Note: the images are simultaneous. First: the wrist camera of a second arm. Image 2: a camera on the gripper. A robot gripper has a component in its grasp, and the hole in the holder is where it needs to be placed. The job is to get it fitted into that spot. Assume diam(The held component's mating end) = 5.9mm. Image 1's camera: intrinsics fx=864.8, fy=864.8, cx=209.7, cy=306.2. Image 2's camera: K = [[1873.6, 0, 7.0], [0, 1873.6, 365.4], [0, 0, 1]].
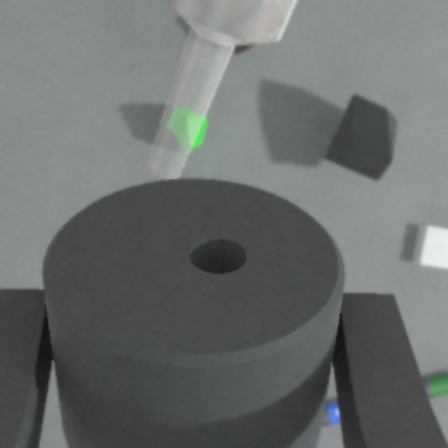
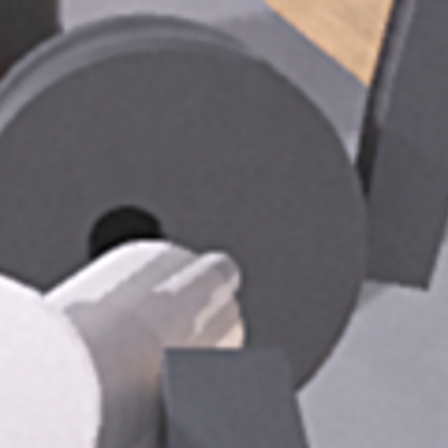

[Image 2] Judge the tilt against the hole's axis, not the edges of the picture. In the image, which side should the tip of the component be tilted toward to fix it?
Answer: Left

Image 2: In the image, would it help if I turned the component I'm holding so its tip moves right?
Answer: No

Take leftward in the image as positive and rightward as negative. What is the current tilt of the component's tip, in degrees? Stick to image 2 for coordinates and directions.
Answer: -19.2°

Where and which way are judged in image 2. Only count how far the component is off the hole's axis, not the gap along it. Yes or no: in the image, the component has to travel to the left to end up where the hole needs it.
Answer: Yes

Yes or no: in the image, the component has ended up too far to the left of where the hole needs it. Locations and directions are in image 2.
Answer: No
